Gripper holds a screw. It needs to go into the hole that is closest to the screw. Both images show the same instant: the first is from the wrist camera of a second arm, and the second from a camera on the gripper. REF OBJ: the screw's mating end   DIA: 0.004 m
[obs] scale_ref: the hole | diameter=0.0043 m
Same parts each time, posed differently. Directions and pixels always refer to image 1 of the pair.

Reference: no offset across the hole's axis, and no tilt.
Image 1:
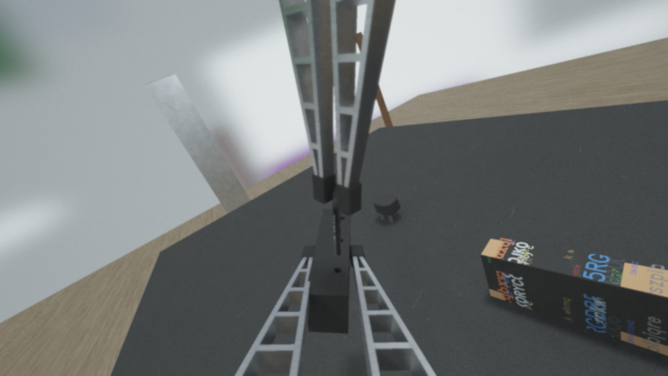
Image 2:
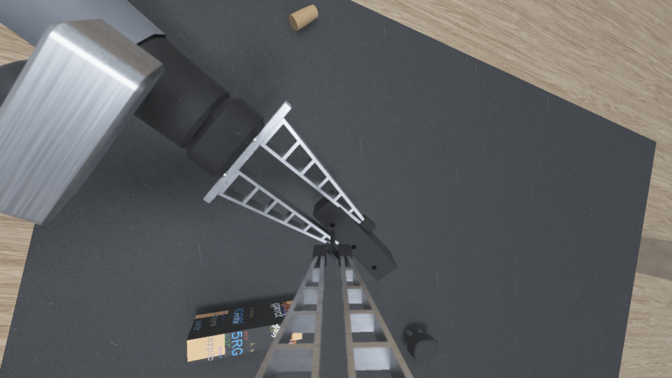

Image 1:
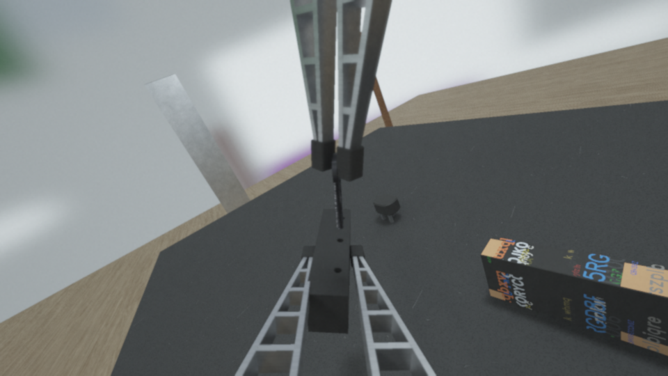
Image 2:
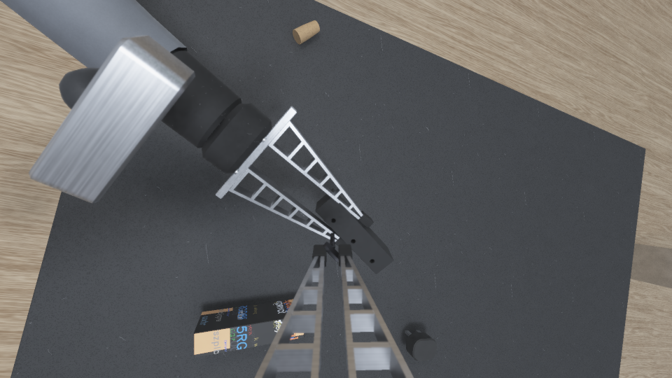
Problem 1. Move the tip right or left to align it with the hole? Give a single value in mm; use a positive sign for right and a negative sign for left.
-2
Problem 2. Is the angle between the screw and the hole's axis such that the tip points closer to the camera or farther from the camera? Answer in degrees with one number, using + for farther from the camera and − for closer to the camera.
2.3
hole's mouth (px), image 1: [337, 269]
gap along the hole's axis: 30 mm

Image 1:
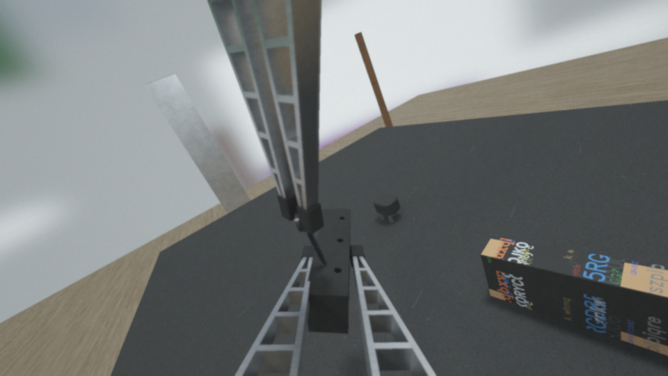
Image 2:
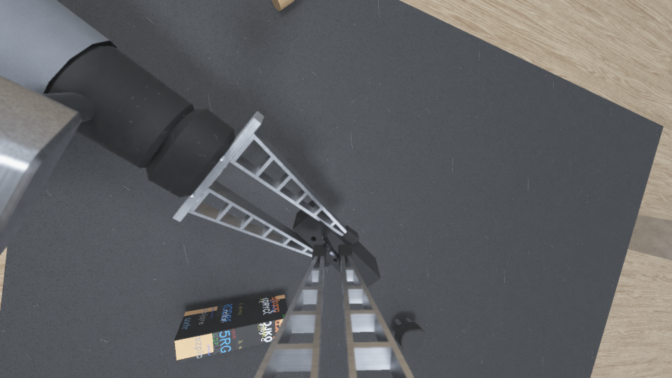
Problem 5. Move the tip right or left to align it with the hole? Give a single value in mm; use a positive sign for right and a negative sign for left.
8
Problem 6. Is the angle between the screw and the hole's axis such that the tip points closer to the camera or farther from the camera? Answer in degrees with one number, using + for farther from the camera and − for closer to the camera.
2.0
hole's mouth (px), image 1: [337, 269]
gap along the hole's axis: 1 mm

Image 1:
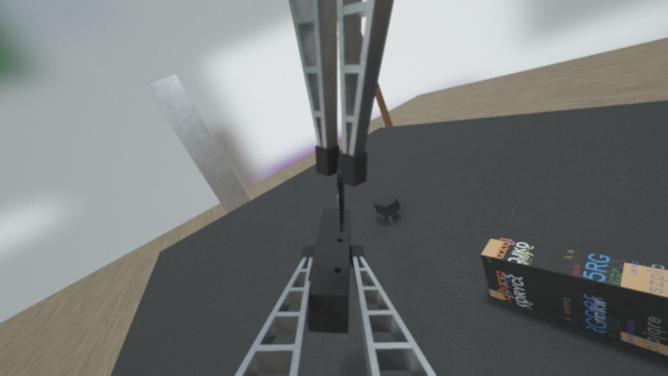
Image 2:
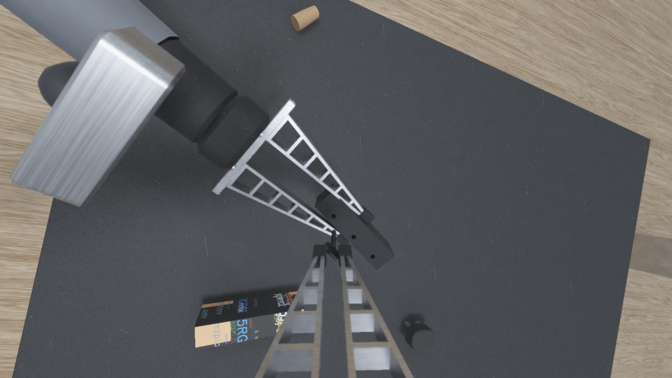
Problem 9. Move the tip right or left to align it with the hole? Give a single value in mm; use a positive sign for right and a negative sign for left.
-2
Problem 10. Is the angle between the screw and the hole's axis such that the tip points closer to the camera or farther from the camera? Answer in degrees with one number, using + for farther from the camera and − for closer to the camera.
2.0
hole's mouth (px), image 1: [337, 269]
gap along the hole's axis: 26 mm

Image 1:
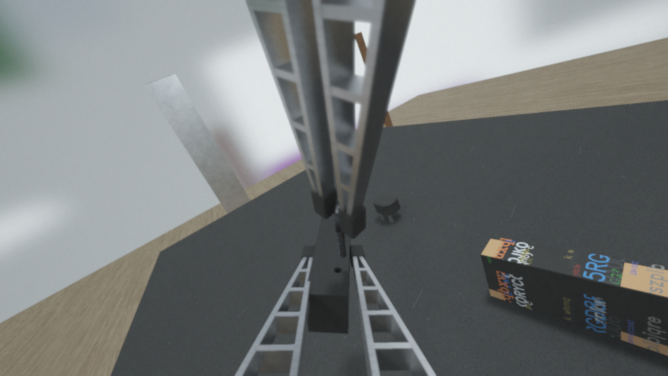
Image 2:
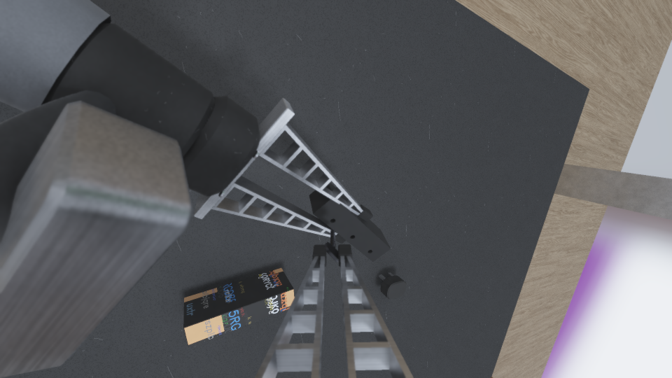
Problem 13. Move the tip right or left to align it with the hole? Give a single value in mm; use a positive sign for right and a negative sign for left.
-3
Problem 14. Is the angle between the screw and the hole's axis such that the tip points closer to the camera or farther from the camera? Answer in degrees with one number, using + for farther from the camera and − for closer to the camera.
18.2
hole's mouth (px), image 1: [337, 269]
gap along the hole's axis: 11 mm

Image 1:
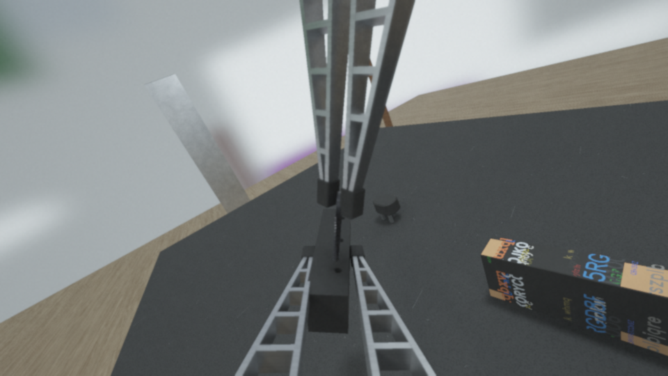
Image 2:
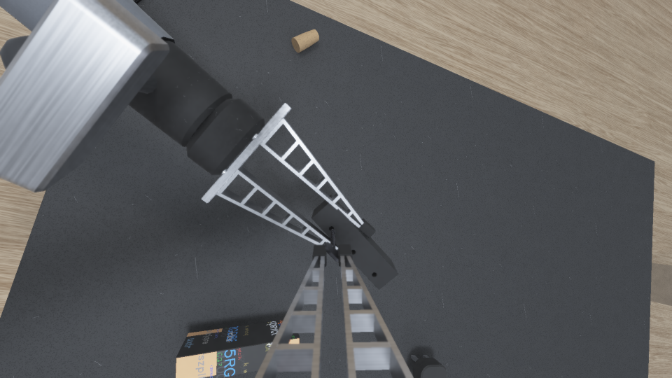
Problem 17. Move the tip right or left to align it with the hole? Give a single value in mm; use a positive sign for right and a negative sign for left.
1
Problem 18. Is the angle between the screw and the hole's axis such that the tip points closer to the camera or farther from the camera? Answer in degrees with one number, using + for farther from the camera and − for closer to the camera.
-4.5
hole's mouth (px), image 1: [337, 269]
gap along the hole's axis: 7 mm
